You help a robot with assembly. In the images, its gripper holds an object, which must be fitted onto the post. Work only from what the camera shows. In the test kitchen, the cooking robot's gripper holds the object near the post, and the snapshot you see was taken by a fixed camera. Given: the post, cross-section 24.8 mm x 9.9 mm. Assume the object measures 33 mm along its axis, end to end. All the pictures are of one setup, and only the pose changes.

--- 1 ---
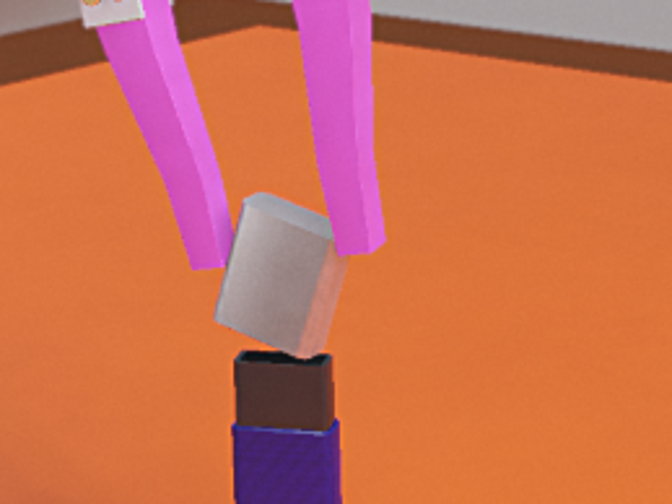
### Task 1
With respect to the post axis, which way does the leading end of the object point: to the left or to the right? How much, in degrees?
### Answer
16° left

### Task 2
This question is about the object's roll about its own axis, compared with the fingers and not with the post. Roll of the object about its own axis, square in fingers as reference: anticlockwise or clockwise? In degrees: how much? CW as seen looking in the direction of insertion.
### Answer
1° anticlockwise
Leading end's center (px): (267, 333)
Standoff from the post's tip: 5.9 mm

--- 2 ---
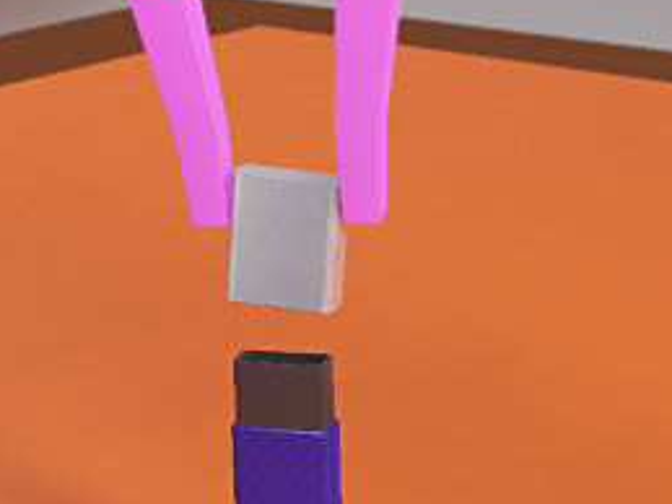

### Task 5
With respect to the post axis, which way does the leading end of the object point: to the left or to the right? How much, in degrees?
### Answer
6° left

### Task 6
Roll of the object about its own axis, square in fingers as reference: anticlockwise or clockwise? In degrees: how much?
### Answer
1° anticlockwise
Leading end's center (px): (282, 301)
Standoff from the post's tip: 14.5 mm

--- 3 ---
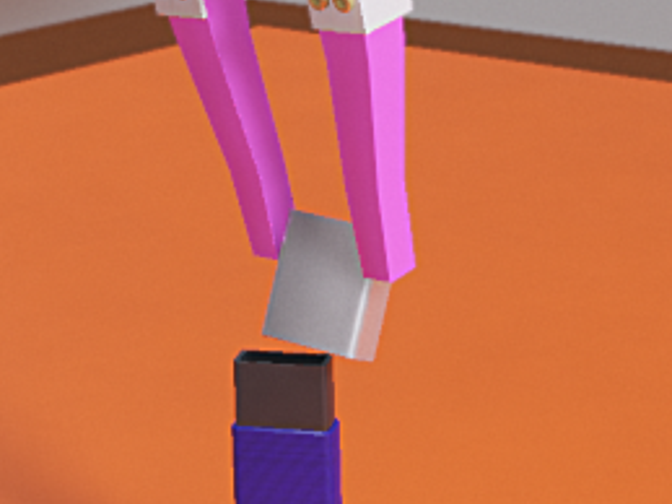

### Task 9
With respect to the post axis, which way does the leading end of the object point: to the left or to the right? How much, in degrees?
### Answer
15° left

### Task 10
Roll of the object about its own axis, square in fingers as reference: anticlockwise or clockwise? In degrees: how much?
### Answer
11° anticlockwise
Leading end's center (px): (316, 348)
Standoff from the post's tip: 4.3 mm

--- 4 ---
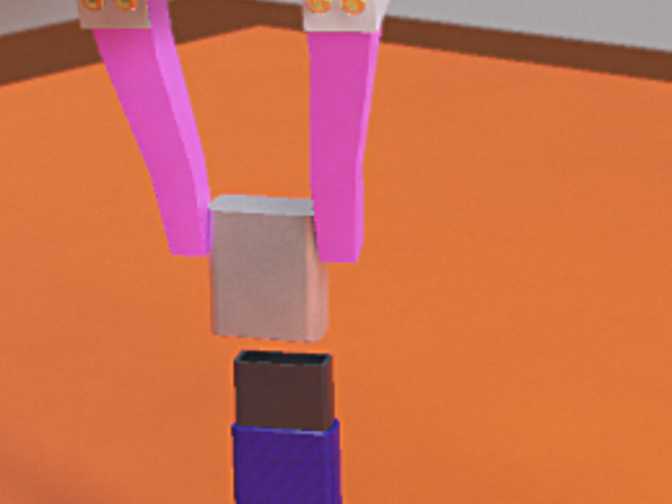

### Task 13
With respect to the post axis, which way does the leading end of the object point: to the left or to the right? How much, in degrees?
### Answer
1° left

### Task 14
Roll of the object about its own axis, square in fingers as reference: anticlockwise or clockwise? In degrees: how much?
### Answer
0°
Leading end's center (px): (269, 330)
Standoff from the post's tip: 9.4 mm

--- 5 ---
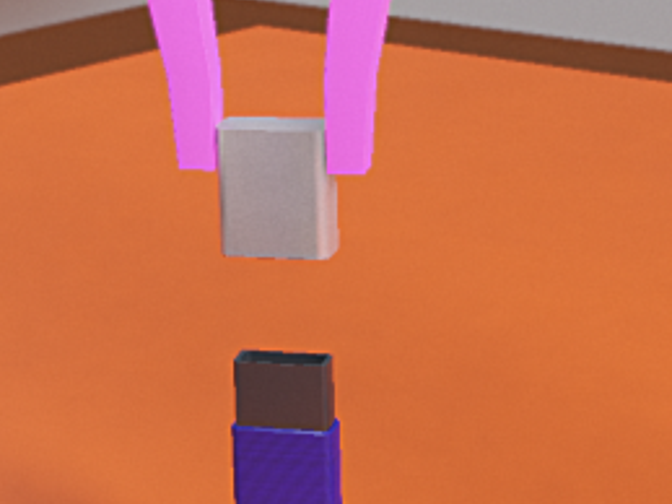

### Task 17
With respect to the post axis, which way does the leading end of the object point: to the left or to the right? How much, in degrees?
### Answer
0°

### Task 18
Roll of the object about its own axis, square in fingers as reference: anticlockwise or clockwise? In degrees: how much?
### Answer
0°
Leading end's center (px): (279, 250)
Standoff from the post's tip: 28.7 mm

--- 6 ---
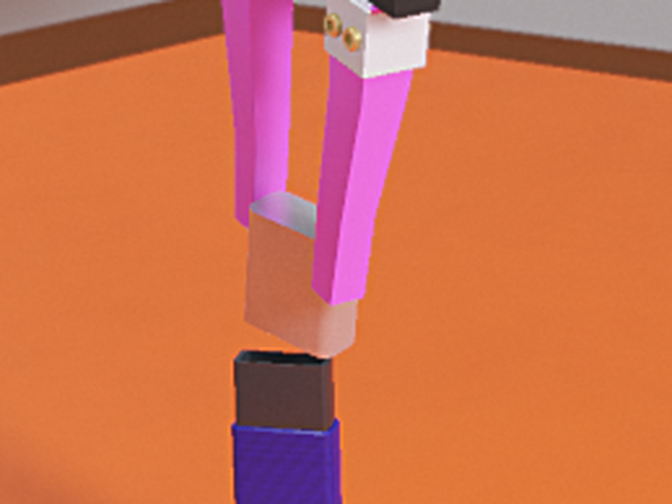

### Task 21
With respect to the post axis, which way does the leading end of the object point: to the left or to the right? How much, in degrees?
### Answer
5° left

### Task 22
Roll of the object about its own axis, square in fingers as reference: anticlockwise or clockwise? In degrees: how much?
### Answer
21° anticlockwise
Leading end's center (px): (298, 330)
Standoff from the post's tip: 6.9 mm
